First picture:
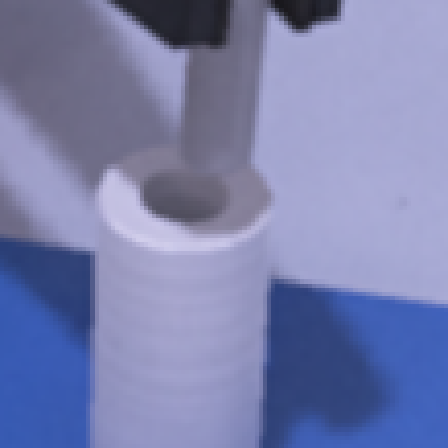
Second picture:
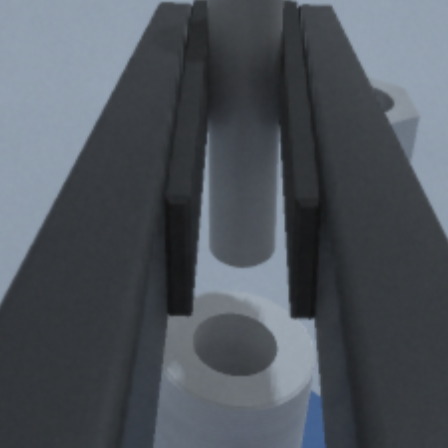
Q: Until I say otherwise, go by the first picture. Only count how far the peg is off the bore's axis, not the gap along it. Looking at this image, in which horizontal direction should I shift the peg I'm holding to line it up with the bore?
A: To the left.
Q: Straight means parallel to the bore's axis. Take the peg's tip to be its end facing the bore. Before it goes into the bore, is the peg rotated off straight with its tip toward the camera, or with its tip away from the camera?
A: It's rotated with its tip toward the camera.
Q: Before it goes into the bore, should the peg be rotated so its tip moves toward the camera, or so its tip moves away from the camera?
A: It should be rotated so its tip moves away from the camera.
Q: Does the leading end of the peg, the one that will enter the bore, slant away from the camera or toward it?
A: toward
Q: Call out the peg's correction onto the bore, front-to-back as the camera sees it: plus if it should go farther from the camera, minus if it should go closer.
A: +5.5 mm
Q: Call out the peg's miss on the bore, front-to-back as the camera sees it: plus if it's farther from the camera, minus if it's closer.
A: -5.5 mm
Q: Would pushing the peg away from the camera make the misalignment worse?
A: No
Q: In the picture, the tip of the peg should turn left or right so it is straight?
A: right
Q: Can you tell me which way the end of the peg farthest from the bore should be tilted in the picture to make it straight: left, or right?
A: Left
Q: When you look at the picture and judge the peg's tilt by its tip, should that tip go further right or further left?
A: The tip should go further right.
